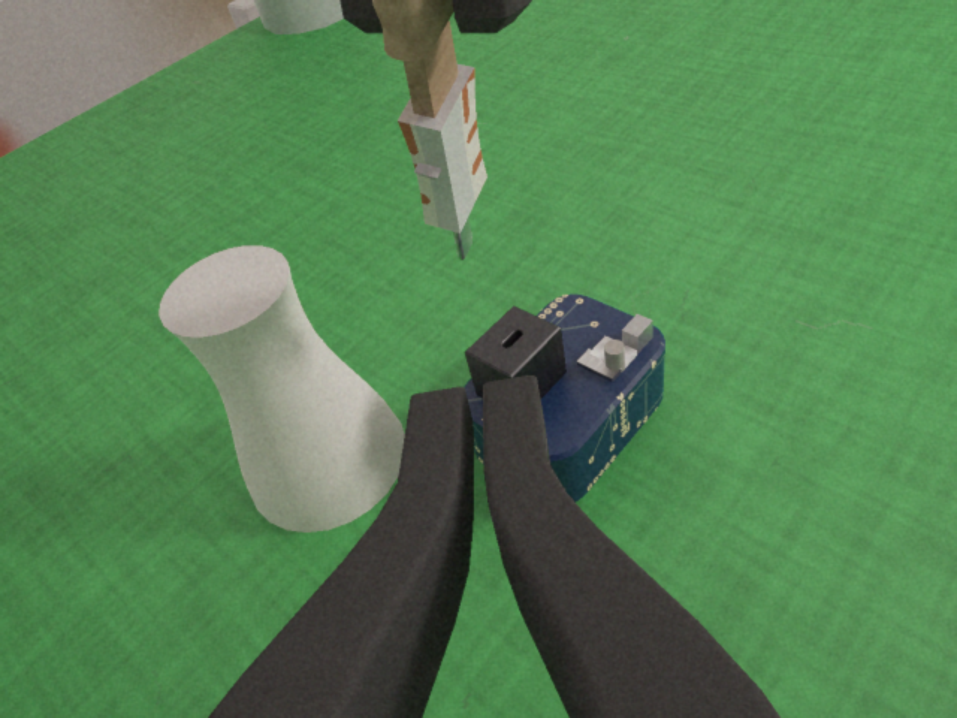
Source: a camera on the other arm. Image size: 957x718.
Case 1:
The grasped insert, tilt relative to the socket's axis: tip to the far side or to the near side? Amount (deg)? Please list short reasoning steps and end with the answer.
If it were straight, the grasped insert would be seen about 52° from end-on
It's seen about 35° from end-on
Its upper end leans 52 - 35 = 17° to the near side, so its tip points to the far side
Answer: Far side, 17 degrees
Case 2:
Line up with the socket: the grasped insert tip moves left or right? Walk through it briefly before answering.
Tip at (465, 249), socket at (512, 338)
Gap along the axis ≈ 28.3 mm
Pushed straight in, it lands at (489, 349)
Its miss has a component of 24.5 px left
Scale that way ≈ 4.53 px/mm
Offset = 24.5 / 4.53 = 5.4 mm
Answer: Right
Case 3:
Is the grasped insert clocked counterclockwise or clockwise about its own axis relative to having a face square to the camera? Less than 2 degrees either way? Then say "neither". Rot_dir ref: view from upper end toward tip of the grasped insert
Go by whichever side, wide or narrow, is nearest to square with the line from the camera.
Clockwise
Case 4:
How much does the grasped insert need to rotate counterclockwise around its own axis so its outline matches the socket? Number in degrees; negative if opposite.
-18
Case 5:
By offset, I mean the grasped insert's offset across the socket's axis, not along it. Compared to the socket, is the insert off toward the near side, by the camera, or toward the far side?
Toward the near side, 1.9 mm.
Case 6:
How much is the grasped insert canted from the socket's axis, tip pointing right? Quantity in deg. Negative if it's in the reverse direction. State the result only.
-2
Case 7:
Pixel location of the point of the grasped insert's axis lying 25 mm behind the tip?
(448, 157)
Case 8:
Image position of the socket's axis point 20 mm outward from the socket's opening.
(498, 270)
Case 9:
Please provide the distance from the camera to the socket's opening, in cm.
15.0 cm
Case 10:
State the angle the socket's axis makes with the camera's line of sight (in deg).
44 degrees
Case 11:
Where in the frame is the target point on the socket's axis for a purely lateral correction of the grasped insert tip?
(492, 237)
